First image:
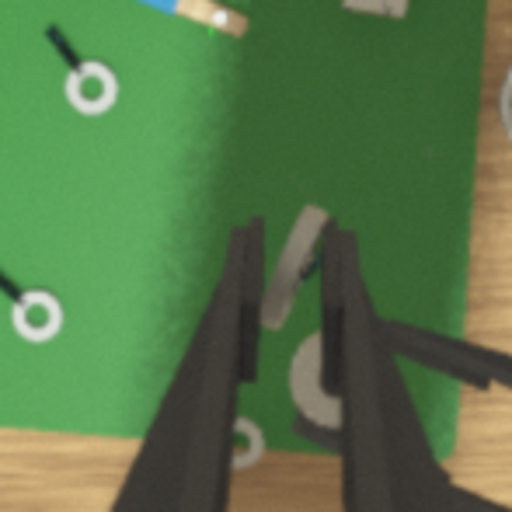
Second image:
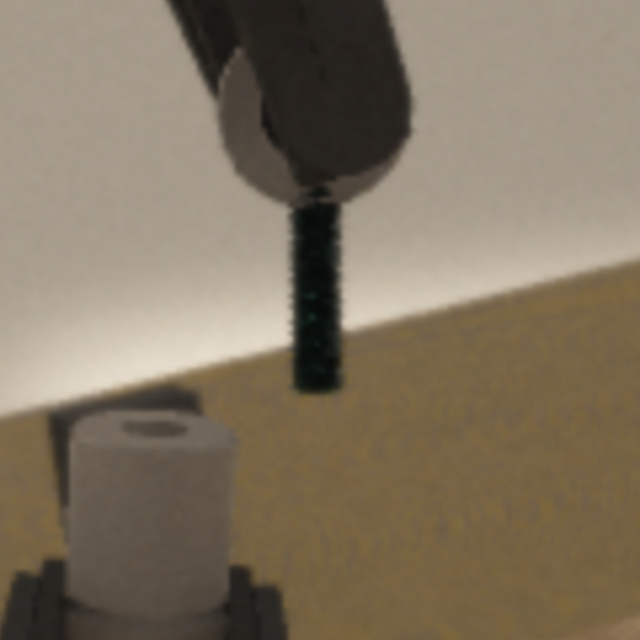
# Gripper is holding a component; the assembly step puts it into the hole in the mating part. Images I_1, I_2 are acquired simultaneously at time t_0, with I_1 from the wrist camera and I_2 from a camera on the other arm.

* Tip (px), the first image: [304, 260]
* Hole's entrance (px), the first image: [337, 379]
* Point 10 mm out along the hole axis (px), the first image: [338, 384]
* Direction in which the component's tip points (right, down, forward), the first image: [0.11, 0.02, 0.99]
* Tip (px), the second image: [317, 389]
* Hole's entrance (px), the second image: [154, 428]
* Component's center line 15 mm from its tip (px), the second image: [315, 221]
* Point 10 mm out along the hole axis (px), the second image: [160, 311]
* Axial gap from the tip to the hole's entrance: 1.4 mm
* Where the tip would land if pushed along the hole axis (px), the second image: [316, 405]
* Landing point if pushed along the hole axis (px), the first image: [304, 261]

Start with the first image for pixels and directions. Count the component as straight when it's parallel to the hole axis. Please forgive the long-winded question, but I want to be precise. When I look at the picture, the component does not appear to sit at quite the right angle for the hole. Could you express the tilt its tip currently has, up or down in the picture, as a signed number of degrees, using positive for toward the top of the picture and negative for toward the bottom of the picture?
+4°

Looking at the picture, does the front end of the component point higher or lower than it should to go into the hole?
higher

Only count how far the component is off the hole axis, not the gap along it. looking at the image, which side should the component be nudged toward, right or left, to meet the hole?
right

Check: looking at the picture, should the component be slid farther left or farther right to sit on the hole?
Farther right

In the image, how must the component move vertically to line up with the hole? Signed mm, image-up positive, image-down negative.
-17.7 mm

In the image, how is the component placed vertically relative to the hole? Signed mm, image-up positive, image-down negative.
+17.7 mm

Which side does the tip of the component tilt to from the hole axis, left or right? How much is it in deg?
Right, 3°

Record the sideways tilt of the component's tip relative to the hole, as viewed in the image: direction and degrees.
Right, 3°

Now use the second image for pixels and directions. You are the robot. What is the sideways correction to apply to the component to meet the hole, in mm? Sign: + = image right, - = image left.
-13.8 mm

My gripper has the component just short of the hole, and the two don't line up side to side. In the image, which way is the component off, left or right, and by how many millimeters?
Right, 13.8 mm
